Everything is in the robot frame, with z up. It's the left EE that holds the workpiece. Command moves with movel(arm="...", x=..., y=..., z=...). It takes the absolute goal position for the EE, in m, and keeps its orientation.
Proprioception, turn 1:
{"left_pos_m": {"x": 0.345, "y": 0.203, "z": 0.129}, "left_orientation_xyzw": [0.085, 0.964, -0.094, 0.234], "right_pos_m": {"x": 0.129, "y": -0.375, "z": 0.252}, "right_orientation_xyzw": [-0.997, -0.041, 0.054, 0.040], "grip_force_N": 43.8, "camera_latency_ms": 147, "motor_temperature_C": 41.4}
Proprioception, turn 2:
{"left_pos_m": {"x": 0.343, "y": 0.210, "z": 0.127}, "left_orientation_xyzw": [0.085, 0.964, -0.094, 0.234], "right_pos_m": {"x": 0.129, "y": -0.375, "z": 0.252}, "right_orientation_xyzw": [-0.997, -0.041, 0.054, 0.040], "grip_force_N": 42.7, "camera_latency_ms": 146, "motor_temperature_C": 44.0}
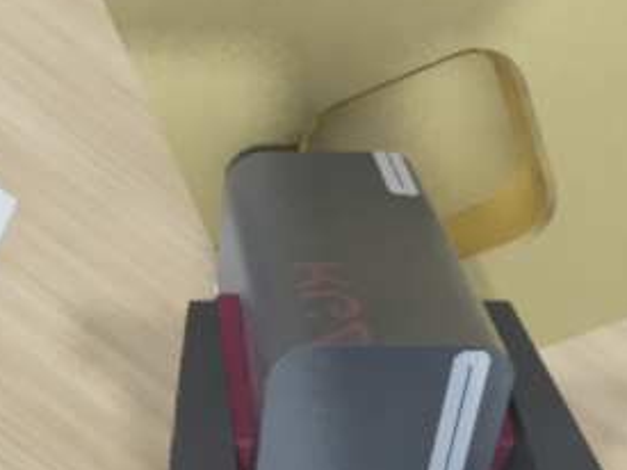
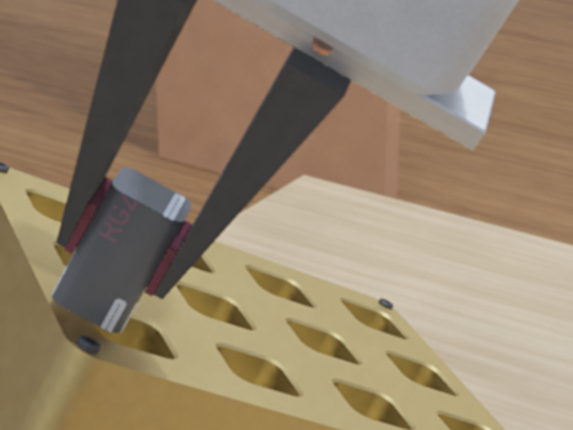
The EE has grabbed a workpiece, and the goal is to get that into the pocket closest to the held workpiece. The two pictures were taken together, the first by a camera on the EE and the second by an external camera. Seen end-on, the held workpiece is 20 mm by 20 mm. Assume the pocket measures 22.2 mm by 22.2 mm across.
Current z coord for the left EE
0.127 m
